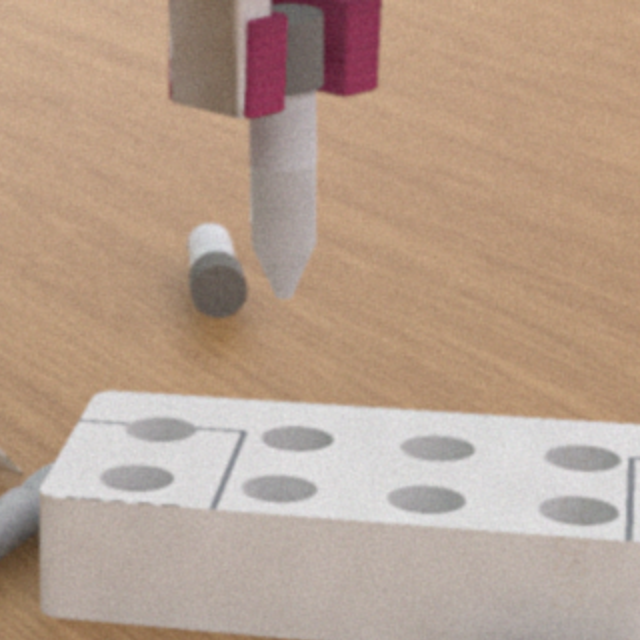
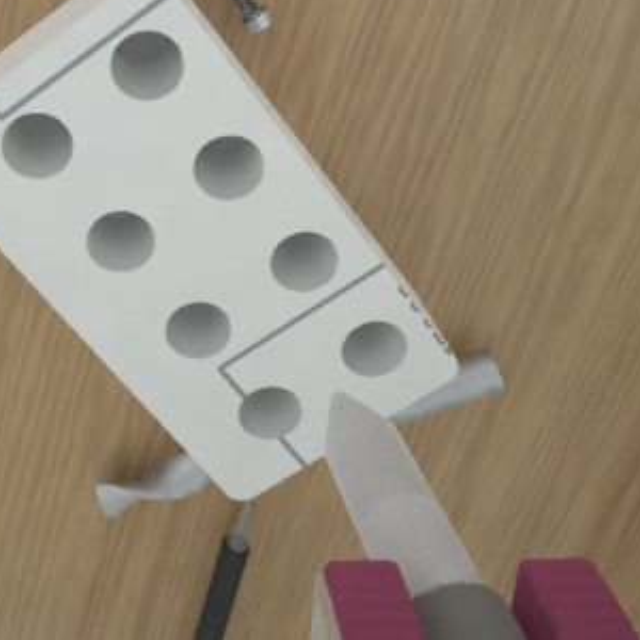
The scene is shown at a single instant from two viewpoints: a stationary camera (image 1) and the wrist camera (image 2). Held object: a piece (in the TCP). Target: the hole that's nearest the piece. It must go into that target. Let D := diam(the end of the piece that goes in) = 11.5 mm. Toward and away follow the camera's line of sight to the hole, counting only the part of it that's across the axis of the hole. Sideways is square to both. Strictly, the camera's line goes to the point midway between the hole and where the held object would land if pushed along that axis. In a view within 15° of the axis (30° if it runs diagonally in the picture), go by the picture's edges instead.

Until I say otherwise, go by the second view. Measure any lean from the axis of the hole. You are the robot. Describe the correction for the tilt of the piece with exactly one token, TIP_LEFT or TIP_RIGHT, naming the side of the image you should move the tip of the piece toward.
TIP_RIGHT

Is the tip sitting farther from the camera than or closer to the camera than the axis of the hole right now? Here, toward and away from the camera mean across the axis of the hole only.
farther

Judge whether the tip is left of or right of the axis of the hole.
left

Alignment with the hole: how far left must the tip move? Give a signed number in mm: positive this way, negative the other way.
-3.5
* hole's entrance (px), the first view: (279, 488)
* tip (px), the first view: (284, 296)
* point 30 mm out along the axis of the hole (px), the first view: (284, 333)
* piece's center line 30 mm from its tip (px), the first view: (282, 135)
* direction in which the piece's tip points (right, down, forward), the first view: [0.09, 0.90, 0.43]
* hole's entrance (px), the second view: (304, 262)
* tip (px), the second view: (338, 398)
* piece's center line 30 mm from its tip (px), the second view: (418, 560)
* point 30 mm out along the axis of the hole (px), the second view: (346, 359)
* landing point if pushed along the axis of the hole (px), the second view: (291, 275)
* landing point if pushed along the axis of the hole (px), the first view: (277, 480)
